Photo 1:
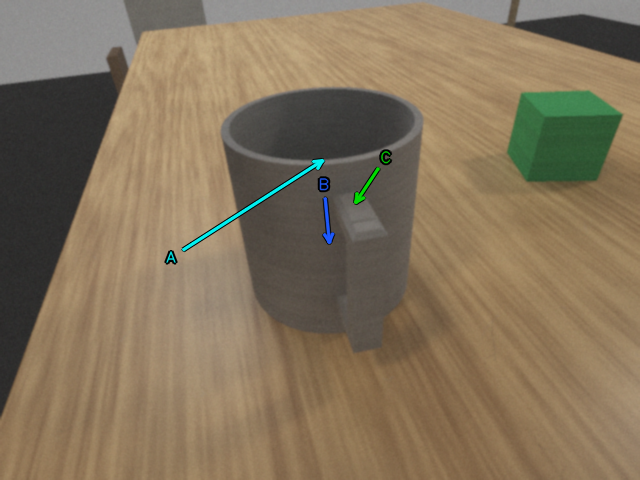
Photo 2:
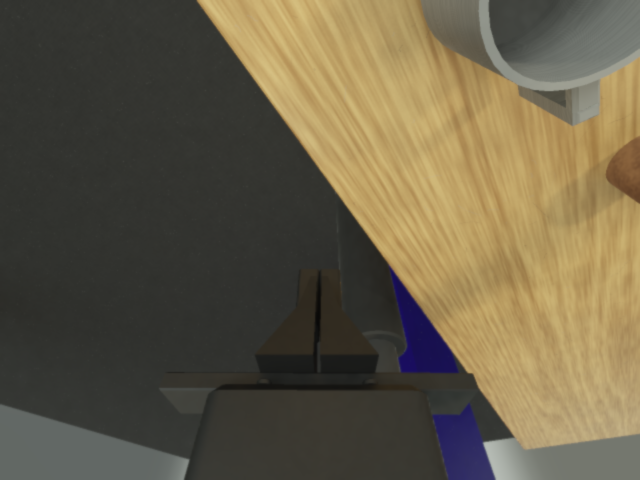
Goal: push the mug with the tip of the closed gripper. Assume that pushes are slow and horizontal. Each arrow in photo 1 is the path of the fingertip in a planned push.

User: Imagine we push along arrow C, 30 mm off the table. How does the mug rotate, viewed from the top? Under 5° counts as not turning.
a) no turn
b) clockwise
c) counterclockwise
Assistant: a
